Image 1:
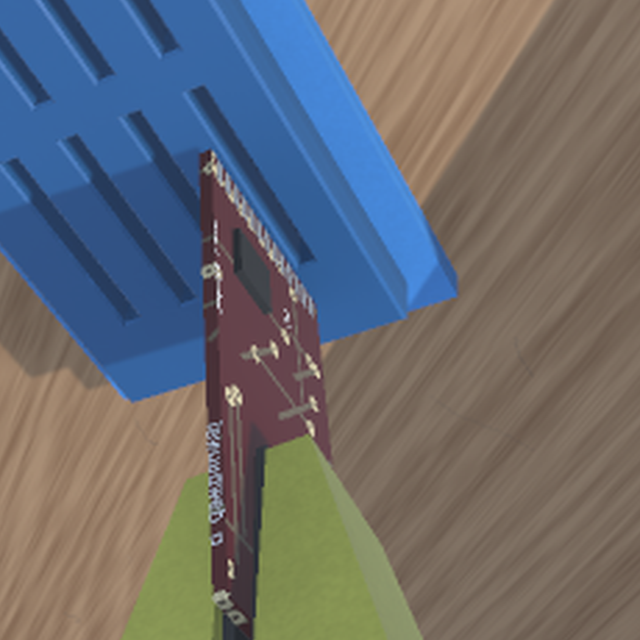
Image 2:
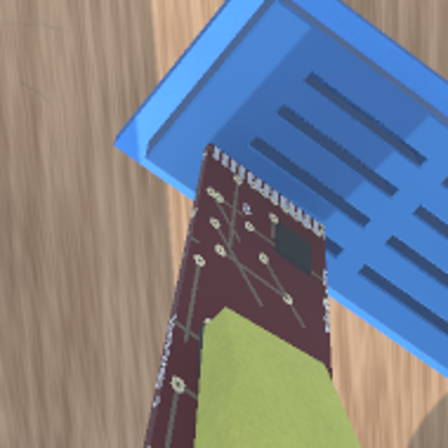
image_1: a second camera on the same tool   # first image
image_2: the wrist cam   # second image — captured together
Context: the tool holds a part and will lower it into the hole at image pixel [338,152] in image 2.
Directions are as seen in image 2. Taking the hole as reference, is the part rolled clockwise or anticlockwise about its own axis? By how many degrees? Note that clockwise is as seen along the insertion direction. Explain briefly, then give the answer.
Across its tip, its midline runs from (207, 144) to (321, 228)
Matched to the hole, that would run from (207, 144) to (321, 227)
So it's rolled about 0°
=> 0 deg
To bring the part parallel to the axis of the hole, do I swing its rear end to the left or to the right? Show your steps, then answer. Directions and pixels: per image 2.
Tip at (264, 186)
30 mm back along its center line: (257, 304)
If it were straight, that would be at (274, 294)
The difference has a component of 18.8 px to the left
At about 6.49 px/mm, that's 18.8 / 6.49 = 2.9 mm
Its rear end leans asin(2.9 / 30) = 6° that way, so its tip points to the right
=> right
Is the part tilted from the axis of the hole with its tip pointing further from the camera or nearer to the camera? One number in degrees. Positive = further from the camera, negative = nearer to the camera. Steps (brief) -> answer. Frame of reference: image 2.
Tip at (264, 186)
30 mm back along its center line: (257, 304)
If it were straight, that would be at (274, 294)
The difference has a component of 8.1 px further from the camera
At about 5.69 px/mm, that's 8.1 / 5.69 = 1.4 mm
Its rear end leans asin(1.4 / 30) = 3° that way, so its tip points nearer to the camera
=> -3
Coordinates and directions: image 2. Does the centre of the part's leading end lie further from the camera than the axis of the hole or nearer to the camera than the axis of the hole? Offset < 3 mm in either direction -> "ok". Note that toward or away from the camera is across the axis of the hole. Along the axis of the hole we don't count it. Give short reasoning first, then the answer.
Image 2: tip at (264, 186), hole at (338, 152)
Image 1: tip at (260, 232), hole at (131, 225)
Let g be the gap along the axis, d the offset away from image 2's camera, and s the offset to the right in image 2
s ≈ -15.0 mm
In image 2 it looks 2.7 mm out along the axis: 0.5 g + 0.86 d + 0.09 s = 2.7
In image 1 it looks -2.0 mm out along the axis: 0.67 g - 0.74 d - 0.05 s = -2.0
Solving: g = 0.7 mm, d = 4.3 mm
=> further
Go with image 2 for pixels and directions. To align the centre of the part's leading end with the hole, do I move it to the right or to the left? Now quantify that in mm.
right, 15.0 mm
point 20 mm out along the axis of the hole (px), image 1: (111, 344)
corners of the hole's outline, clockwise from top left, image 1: (60, 142), (76, 136), (196, 300), (181, 305)
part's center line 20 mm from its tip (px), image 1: (268, 349)
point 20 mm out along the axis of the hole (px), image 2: (356, 214)
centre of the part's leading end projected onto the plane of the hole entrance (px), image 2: (264, 184)
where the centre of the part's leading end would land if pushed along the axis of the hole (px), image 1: (260, 228)
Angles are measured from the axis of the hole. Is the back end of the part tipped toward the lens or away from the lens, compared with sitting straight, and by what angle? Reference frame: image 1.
Toward the lens, 2°
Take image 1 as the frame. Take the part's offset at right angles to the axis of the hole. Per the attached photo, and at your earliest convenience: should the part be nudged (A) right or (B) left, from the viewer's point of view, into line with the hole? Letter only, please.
B
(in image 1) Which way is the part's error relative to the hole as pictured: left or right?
Right
